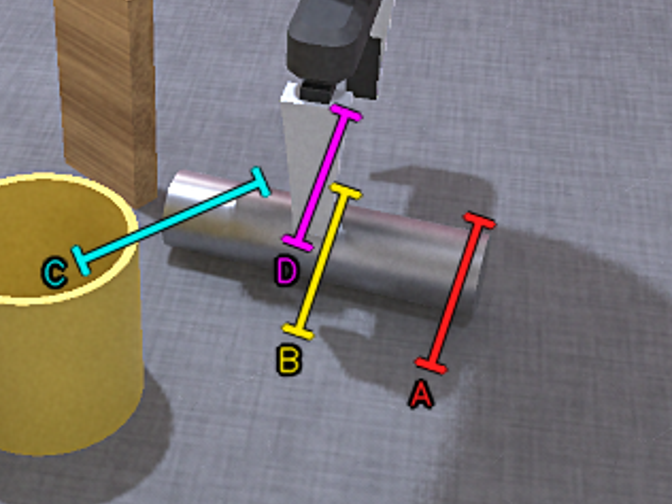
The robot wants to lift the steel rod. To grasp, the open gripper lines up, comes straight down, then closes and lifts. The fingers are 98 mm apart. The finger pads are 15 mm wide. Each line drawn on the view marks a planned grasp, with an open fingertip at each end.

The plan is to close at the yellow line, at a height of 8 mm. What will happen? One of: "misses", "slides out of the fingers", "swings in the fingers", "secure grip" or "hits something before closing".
secure grip
